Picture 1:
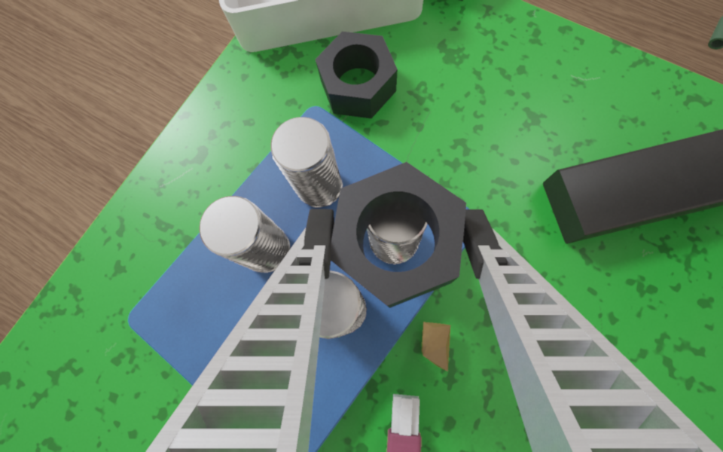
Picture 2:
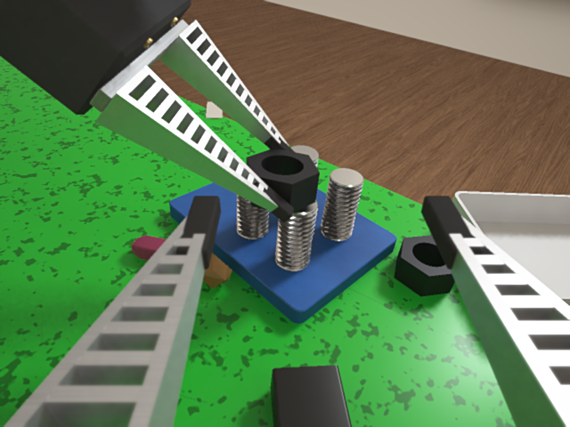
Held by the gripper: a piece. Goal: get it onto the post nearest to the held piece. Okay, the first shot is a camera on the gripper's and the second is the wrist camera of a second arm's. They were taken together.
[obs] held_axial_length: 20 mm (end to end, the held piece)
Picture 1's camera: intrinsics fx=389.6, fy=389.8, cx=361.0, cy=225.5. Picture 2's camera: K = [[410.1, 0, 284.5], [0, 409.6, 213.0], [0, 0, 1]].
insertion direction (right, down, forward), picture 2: [-0.08, 0.79, 0.61]
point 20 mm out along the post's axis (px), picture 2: (302, 174)
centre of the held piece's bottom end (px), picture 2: (279, 194)
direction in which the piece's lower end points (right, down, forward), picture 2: [-0.08, 0.82, 0.56]
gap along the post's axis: 3.3 mm
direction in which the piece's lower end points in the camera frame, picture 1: [0.11, 0.24, 0.96]
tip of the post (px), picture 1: (397, 212)
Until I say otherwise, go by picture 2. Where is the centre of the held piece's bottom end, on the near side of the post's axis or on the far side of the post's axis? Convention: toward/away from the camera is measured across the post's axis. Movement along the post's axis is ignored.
far side
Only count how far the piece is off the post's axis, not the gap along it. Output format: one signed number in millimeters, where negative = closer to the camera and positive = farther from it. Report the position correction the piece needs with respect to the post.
-0.7
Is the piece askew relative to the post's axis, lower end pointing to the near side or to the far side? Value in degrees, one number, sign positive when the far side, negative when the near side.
-3
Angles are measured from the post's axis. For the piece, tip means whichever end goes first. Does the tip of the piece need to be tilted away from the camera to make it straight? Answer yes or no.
yes
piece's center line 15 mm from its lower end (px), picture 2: (281, 172)
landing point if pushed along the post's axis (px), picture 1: (398, 245)
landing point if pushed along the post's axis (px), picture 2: (279, 199)
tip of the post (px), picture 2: (299, 201)
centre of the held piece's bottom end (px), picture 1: (398, 243)
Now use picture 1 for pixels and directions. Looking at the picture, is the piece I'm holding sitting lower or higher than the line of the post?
lower
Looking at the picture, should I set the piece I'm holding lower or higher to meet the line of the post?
higher
